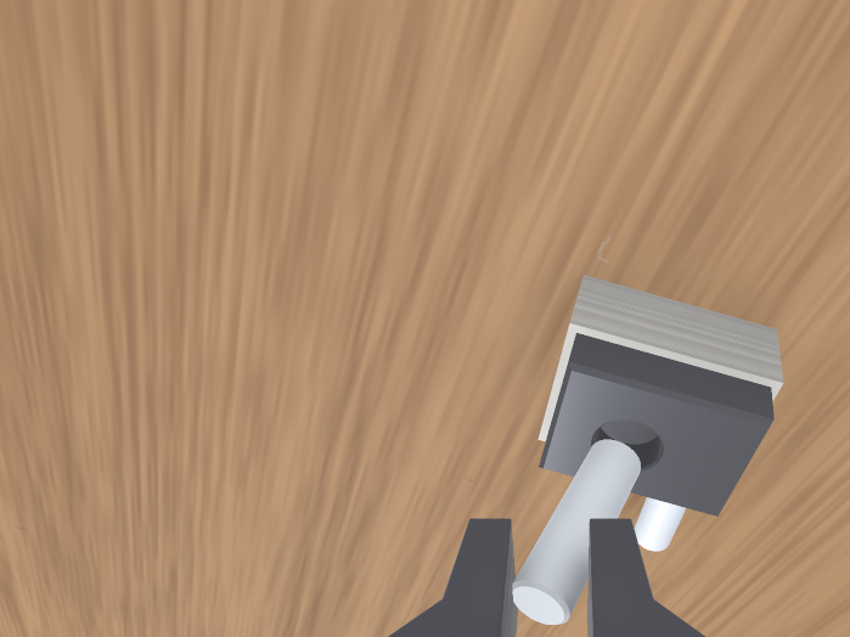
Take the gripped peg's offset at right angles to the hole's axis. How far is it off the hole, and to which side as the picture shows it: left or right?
1.7 mm to the left
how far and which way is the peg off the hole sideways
1.7 mm left
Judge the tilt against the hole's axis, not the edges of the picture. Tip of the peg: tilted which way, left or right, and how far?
14° to the right
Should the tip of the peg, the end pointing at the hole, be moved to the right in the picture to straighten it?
No
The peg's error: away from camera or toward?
Toward the camera.
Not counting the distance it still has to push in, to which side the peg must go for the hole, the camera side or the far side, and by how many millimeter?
To the far side, 0.7 mm.
